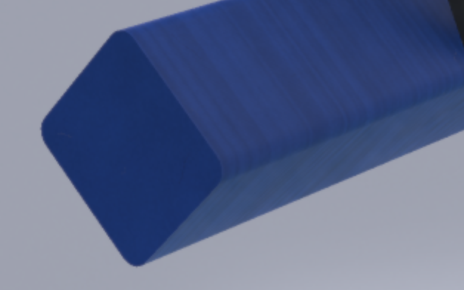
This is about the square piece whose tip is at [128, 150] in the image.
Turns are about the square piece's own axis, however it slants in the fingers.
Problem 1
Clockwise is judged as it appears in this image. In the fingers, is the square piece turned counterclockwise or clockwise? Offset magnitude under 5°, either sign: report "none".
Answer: Counterclockwise
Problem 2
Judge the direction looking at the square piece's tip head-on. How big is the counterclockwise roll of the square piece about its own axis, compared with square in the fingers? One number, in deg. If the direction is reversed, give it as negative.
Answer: 22
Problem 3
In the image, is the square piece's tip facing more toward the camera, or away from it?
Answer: Toward
